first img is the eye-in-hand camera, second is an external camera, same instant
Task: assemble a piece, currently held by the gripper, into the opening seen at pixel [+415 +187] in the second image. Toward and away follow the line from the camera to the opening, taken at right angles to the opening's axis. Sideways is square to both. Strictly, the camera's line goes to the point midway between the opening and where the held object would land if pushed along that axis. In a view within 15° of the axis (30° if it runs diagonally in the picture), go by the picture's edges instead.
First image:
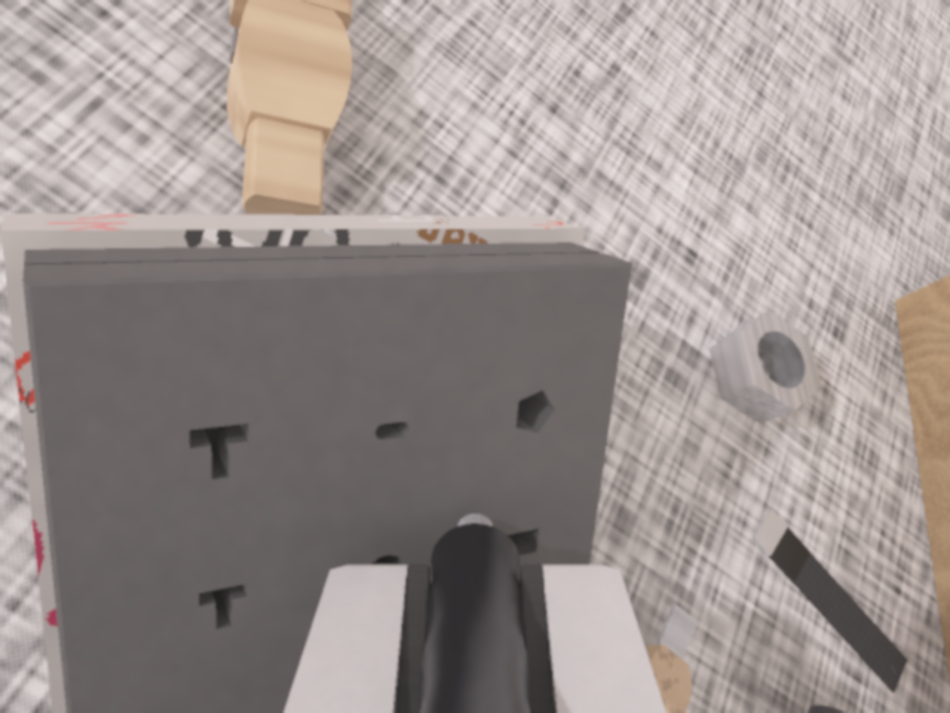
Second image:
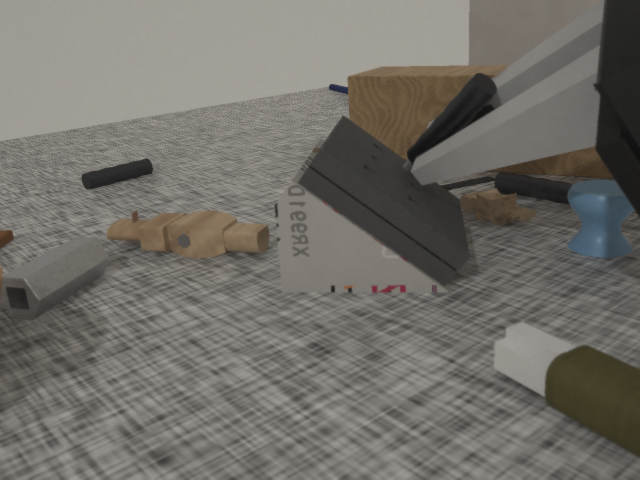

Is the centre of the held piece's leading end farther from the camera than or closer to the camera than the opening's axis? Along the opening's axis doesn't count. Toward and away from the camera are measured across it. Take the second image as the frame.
Farther
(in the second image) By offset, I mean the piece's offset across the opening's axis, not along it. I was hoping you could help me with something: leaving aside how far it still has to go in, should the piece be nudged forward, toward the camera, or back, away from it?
forward
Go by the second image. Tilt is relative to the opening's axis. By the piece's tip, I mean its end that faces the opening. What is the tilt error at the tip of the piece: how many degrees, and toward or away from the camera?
27° away from the camera
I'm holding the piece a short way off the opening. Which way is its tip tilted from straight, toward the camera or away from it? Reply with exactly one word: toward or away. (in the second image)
away
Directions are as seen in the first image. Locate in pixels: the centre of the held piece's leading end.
[475, 529]
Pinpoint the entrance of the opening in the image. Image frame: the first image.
[385, 573]
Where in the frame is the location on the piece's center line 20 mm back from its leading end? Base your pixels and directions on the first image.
[475, 656]
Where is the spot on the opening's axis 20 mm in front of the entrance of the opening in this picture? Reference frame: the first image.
[474, 704]
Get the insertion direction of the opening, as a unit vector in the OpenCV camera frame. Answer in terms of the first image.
[-0.46, -0.31, 0.83]
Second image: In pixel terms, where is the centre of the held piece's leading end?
[408, 169]
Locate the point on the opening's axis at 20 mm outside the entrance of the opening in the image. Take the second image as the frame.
[454, 137]
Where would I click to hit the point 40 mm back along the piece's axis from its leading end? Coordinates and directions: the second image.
[481, 87]
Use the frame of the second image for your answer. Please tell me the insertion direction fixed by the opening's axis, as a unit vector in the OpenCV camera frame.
[-0.56, 0.75, 0.35]
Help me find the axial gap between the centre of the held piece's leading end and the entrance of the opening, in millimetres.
1.4 mm
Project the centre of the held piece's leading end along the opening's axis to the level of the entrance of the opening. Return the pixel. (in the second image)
[405, 172]
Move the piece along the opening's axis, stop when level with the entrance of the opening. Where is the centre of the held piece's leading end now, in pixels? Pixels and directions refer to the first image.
[468, 522]
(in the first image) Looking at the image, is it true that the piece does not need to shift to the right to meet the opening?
Yes
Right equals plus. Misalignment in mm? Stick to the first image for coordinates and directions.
10.0 mm
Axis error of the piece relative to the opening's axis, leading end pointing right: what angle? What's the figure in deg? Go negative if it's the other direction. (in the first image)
22
